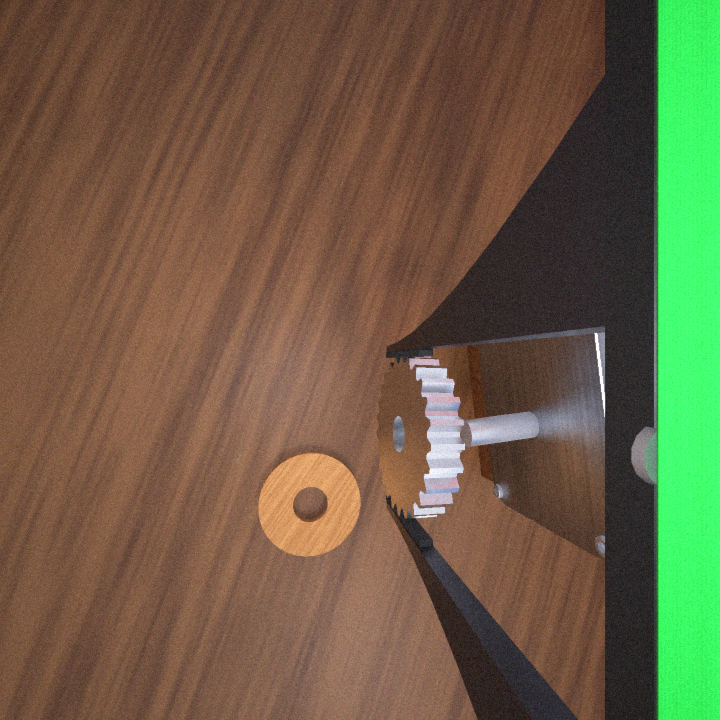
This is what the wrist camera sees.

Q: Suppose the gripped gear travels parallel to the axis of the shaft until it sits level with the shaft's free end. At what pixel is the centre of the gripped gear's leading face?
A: (463, 428)
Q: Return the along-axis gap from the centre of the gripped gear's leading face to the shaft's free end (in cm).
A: 1.4 cm
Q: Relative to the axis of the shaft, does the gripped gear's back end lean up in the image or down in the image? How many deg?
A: Up, 6 degrees
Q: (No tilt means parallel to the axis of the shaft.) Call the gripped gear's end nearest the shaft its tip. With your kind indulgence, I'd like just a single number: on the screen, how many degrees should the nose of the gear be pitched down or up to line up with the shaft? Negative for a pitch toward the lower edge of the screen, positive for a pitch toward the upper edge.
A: +6°
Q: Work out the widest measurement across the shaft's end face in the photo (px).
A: 27 px
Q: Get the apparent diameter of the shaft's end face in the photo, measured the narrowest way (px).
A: 11 px
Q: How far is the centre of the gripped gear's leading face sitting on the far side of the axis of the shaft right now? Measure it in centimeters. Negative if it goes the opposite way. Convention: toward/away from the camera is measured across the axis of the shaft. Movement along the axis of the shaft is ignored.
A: 0.1
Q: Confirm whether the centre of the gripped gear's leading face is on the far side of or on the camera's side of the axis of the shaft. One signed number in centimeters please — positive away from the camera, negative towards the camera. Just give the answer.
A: 0.1
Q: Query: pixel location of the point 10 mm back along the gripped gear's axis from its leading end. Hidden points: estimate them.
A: (399, 433)
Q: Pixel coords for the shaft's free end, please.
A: (465, 433)
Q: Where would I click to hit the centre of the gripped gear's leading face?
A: (426, 433)
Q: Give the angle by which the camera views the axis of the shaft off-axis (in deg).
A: 66 degrees
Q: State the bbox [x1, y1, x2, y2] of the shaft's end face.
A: [460, 420, 471, 446]
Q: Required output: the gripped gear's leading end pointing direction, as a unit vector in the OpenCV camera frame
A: [0.97, 0.03, 0.25]
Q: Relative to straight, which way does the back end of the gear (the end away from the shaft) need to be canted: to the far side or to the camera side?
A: Far side
